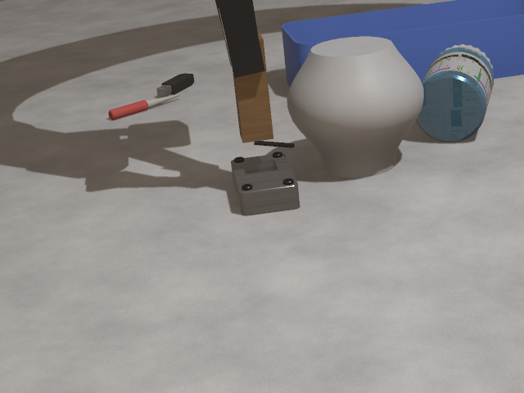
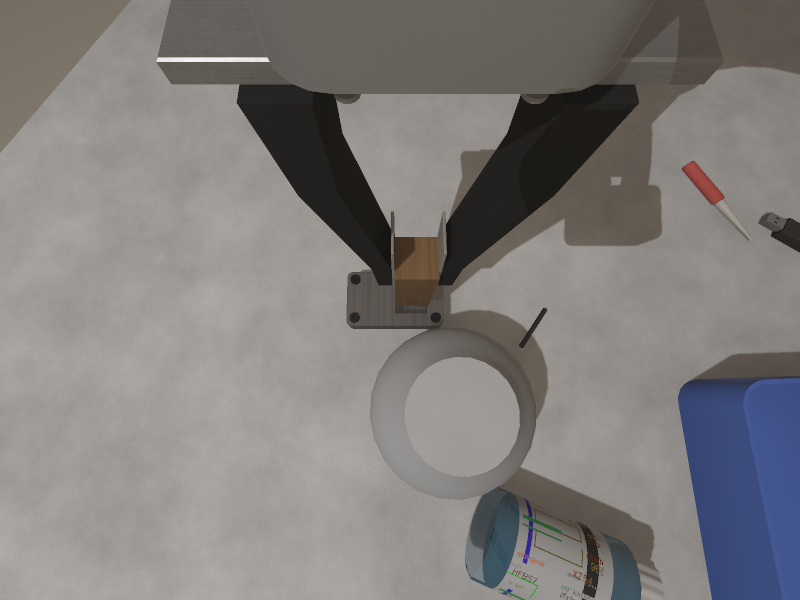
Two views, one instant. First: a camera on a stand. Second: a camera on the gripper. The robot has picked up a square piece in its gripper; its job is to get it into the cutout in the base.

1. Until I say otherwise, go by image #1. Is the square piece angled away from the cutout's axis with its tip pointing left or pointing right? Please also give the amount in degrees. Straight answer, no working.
0°
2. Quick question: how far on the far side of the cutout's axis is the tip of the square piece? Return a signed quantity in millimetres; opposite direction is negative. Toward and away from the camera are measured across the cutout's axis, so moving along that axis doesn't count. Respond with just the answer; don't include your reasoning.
0.0
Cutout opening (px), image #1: (260, 166)
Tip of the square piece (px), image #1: (256, 136)
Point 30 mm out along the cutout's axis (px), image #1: (255, 122)
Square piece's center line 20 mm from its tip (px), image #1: (253, 106)
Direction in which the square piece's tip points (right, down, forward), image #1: [0.10, 0.93, 0.36]
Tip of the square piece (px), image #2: (412, 290)
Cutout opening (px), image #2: (411, 297)
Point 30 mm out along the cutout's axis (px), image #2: (412, 287)
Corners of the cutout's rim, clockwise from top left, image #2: (395, 282), (426, 282), (427, 313), (395, 313)
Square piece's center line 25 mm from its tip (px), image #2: (413, 280)
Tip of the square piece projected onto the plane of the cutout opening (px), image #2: (411, 297)
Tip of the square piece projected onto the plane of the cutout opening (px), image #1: (259, 166)
